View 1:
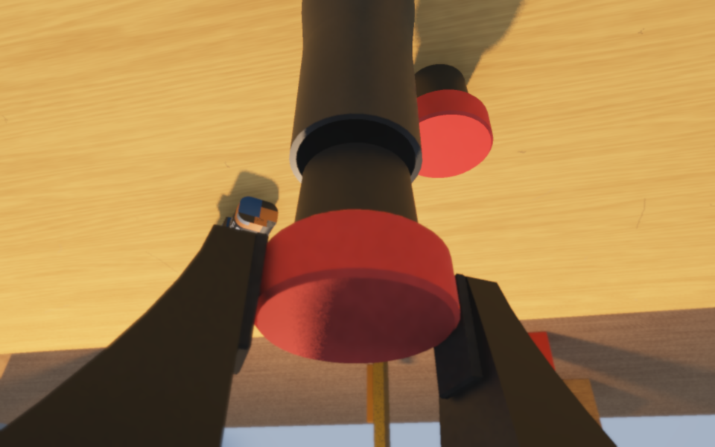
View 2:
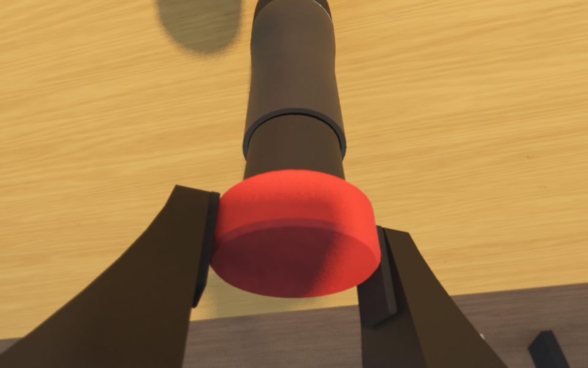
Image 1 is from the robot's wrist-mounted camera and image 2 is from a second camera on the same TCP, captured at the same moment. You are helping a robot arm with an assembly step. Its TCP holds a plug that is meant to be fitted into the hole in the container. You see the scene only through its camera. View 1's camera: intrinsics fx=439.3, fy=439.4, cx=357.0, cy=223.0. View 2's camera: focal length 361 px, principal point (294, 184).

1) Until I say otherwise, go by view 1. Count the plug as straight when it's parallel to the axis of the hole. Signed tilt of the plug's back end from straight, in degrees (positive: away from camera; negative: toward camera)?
-4.3°
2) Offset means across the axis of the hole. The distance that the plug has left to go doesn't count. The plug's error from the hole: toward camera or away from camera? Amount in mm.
Away from camera, 3.2 mm.
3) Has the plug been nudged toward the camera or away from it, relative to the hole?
Away from it
